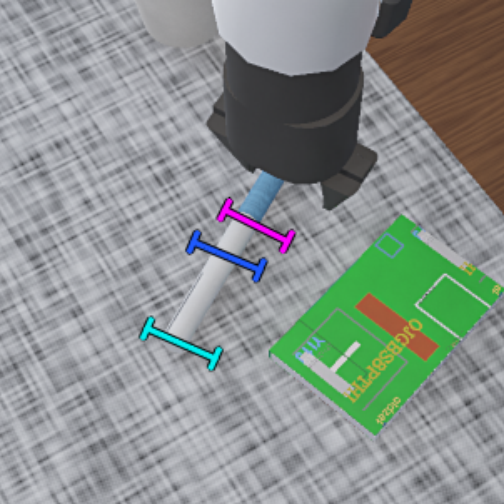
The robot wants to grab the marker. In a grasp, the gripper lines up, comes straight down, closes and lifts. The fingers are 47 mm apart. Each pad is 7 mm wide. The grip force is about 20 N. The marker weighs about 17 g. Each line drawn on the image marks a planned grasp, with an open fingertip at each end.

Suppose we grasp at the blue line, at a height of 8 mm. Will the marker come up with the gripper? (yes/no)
yes
